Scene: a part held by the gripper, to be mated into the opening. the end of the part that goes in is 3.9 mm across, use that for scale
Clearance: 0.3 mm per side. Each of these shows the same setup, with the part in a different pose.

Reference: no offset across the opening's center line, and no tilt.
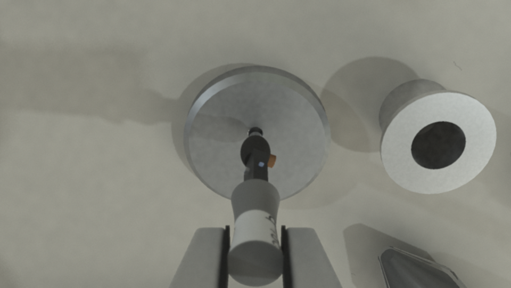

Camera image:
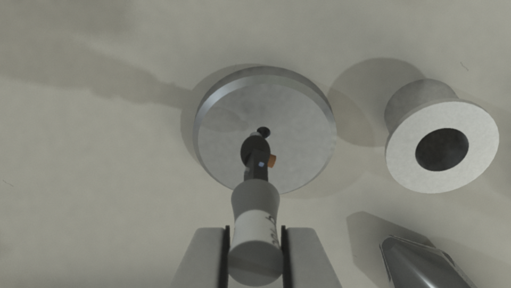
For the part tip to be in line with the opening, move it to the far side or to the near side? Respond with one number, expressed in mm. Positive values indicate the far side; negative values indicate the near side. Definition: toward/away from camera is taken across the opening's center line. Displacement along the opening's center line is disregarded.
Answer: 2
